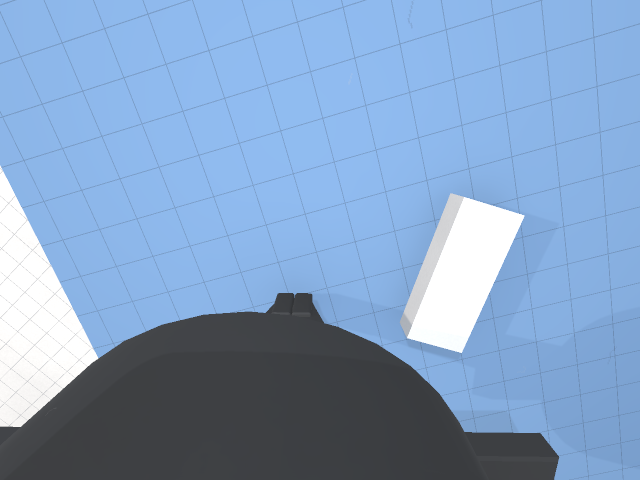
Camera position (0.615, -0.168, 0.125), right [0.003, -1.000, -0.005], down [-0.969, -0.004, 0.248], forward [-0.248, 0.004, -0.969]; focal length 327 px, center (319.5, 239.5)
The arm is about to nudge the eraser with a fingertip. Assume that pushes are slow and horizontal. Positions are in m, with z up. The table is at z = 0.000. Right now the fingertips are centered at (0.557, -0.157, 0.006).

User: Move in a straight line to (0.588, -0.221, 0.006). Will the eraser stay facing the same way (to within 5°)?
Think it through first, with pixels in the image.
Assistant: The push goes from (295, 305) to (465, 230).
In the image, it goes mostly right.
The center of mass is at (456, 274).
The push's line passes above the center of mass.
Pushing right, above the center of mass, turns it clockwise.
Answer: No.

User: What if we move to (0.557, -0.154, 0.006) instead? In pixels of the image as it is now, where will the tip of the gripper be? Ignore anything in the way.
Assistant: (286, 306)

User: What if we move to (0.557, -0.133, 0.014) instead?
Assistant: (228, 315)

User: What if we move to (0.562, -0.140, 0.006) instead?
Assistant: (250, 293)
